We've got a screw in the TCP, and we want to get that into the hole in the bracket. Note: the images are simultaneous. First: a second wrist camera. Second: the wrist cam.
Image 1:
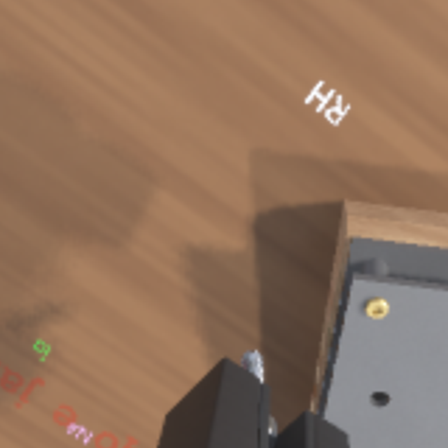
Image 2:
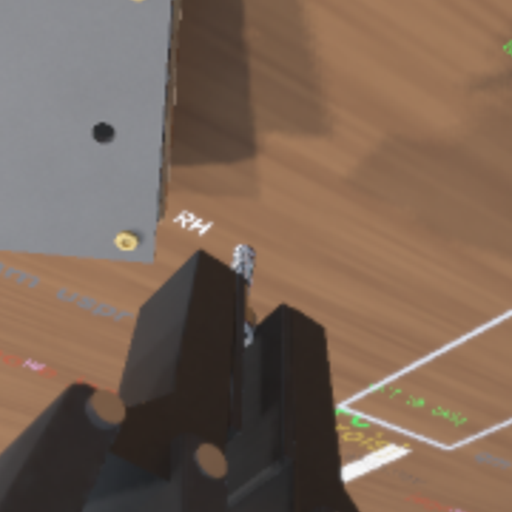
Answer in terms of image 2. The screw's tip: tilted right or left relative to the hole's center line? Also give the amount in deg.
6° right
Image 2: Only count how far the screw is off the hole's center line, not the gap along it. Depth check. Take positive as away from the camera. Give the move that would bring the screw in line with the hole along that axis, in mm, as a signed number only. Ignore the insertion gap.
-15
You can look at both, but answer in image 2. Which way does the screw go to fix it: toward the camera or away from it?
Toward the camera, 15 mm.
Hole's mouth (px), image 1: [379, 399]
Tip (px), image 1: [251, 358]
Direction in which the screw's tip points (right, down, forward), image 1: [-0.03, -0.65, 0.76]
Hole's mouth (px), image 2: [103, 133]
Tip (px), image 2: [245, 252]
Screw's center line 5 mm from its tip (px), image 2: [242, 269]
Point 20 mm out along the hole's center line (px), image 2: [89, 194]
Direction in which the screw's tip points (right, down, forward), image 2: [0.11, -0.60, 0.79]
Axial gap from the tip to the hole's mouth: 11 mm
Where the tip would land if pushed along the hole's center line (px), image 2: [244, 218]
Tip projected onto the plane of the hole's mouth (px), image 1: [255, 322]
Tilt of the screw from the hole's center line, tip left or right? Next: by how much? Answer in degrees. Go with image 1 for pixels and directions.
Unclear from this view: probably between 34° left and 1° left. I'd look again from closer, or from another side.
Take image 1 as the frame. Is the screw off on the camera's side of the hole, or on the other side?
the camera's side
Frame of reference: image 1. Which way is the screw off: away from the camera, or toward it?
toward
